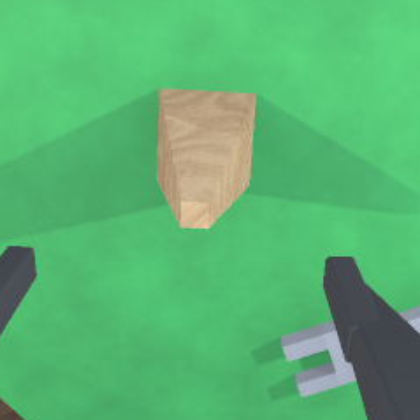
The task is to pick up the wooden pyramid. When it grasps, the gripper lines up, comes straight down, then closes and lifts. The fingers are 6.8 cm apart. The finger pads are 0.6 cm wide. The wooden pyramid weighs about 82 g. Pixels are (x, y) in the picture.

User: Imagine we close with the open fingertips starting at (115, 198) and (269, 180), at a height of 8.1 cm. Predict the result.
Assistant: It's held firmly, and lifts cleanly.
